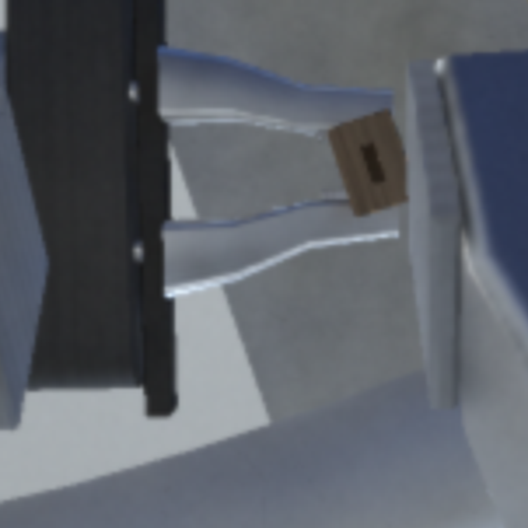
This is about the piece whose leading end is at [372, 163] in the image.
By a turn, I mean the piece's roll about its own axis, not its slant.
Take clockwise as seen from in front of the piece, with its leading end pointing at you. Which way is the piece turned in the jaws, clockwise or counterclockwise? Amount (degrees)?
counterclockwise, 16.6 degrees
